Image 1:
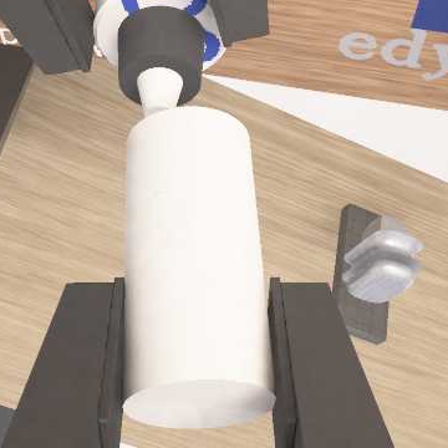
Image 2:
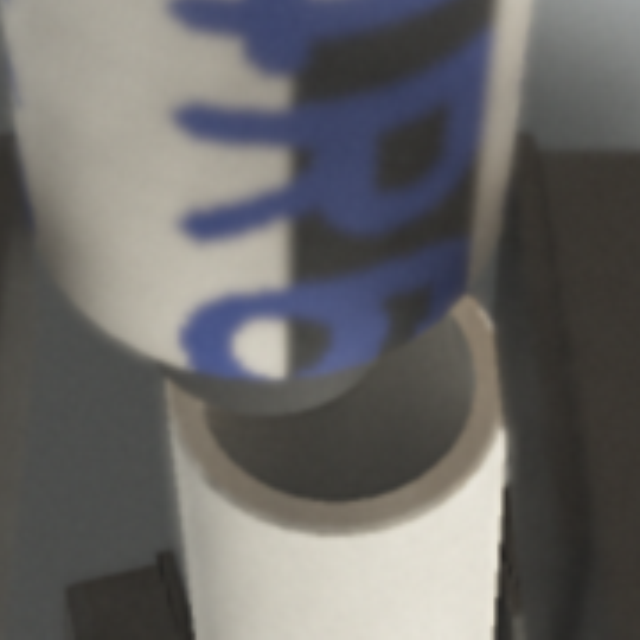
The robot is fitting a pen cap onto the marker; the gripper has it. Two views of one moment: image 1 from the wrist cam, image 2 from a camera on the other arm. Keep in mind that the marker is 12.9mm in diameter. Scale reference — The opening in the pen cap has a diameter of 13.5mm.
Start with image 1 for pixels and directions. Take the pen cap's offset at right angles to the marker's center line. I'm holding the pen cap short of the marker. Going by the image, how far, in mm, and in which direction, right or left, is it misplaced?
4.0 mm, right

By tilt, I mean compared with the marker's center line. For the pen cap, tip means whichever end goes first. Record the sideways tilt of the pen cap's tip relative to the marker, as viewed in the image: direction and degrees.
Left, 2.4°

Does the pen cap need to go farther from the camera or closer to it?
Closer to the camera, by 1.3 mm.

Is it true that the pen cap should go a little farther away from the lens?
No

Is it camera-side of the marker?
No.
